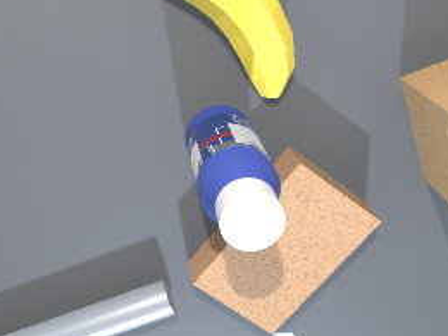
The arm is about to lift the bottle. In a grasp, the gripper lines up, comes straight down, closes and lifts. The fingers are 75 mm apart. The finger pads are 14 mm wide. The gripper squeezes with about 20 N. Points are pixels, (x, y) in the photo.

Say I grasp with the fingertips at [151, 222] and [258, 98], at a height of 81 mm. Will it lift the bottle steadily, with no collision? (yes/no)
no
